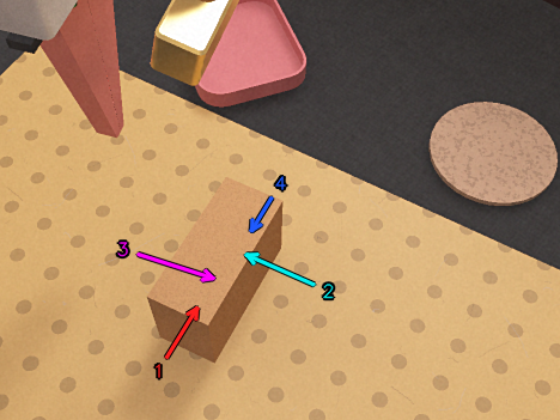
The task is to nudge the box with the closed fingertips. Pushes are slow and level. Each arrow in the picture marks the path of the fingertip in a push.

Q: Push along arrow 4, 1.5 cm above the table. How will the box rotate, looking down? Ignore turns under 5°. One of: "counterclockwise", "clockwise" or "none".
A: none
